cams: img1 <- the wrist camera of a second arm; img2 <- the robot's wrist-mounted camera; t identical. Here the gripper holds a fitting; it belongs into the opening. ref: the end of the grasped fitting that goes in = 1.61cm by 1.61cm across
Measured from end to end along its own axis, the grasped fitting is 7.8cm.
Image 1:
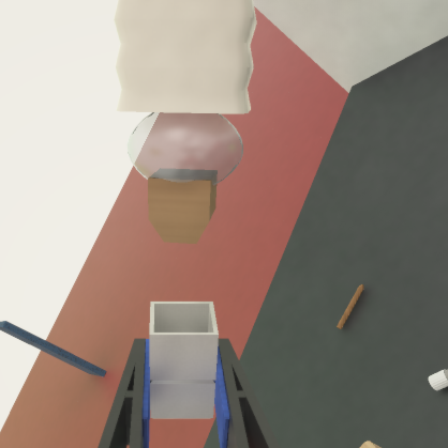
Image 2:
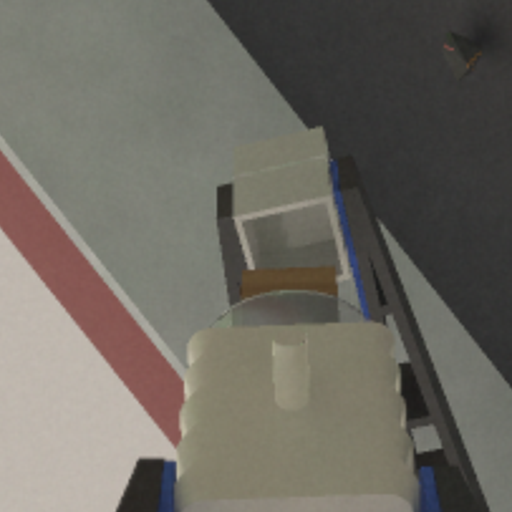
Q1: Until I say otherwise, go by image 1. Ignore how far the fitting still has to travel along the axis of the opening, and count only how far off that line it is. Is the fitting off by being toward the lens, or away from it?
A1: Away from the lens, 5 mm.
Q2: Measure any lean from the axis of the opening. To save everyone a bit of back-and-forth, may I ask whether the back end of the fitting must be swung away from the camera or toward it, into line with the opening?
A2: Toward
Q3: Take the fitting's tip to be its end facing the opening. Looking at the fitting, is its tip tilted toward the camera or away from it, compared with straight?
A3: toward
